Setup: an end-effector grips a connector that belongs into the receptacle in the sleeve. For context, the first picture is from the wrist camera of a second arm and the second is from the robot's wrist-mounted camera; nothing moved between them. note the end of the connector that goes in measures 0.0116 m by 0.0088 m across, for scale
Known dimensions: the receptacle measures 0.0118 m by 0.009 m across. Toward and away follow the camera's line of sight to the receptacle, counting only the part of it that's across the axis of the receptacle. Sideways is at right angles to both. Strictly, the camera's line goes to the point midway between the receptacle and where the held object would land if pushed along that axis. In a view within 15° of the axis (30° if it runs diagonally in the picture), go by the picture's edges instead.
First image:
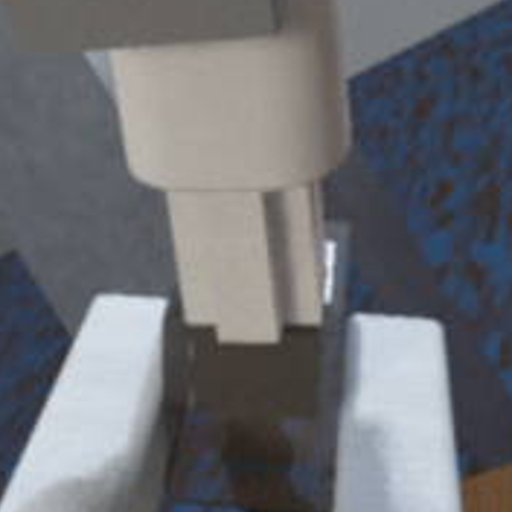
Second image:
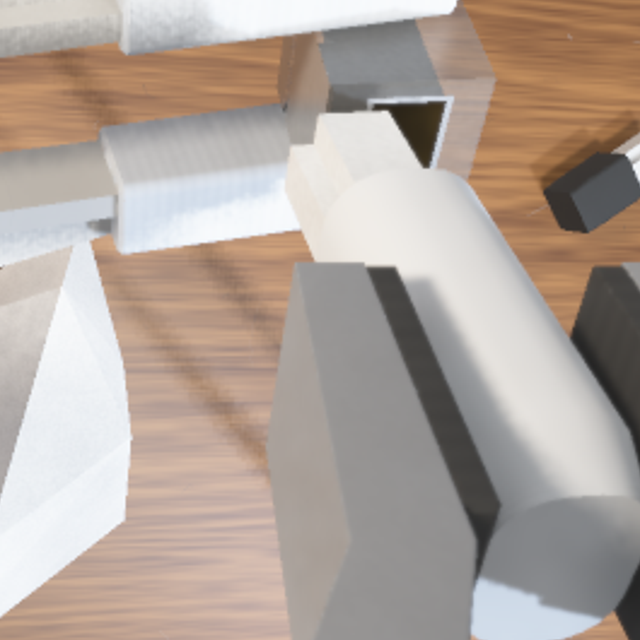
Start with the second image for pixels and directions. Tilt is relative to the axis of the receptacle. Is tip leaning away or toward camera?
away

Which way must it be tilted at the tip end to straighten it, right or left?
right

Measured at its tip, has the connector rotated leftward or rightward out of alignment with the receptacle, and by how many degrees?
Leftward, 7°

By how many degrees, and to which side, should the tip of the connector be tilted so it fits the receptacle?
7° to the right

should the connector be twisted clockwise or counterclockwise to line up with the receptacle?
counterclockwise

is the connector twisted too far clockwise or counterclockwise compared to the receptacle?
clockwise

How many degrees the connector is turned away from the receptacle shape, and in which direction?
3° clockwise

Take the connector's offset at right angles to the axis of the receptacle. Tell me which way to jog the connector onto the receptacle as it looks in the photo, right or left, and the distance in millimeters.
Right, 5.3 millimeters
